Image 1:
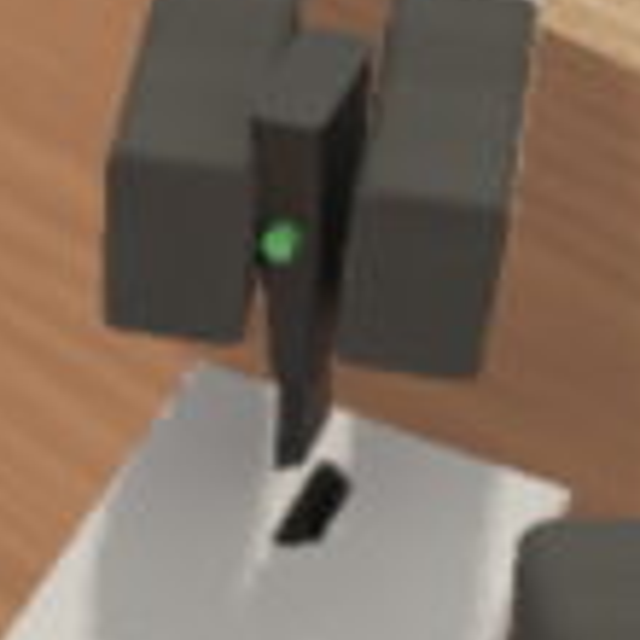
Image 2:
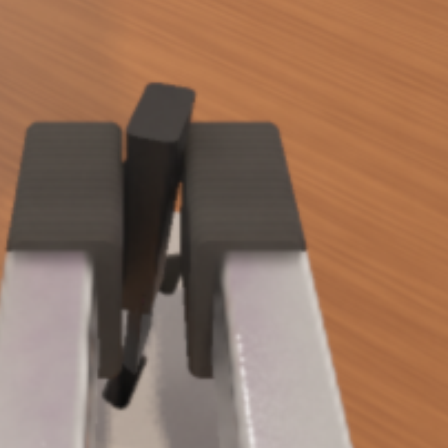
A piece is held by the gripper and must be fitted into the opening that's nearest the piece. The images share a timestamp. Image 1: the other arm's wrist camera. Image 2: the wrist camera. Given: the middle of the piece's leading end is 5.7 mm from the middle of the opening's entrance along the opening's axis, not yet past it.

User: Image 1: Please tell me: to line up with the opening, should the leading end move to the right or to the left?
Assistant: right
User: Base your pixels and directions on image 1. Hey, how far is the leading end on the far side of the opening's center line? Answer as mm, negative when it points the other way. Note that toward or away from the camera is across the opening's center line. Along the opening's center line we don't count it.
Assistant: 1.2
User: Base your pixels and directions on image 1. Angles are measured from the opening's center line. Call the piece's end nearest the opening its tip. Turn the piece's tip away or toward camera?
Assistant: away
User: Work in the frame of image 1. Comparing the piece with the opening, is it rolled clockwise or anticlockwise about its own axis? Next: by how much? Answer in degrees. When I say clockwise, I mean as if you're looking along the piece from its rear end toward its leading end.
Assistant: anticlockwise, 2°
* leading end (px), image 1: (306, 440)
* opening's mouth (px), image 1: (315, 506)
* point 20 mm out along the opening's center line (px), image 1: (345, 307)
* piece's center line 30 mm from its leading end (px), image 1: (312, 100)
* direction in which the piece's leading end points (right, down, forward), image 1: [0.03, 0.68, 0.74]
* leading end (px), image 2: (135, 349)
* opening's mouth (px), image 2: (123, 380)
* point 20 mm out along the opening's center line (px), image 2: (121, 241)
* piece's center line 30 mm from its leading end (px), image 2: (160, 127)
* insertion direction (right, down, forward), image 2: [0.01, 0.84, 0.55]
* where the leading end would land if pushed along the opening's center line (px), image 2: (135, 386)
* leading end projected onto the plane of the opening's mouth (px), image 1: (298, 493)
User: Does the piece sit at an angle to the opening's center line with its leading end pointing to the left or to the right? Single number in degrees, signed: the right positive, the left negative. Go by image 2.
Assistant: -5
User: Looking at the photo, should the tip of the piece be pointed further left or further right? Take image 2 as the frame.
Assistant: It should be pointed further right.
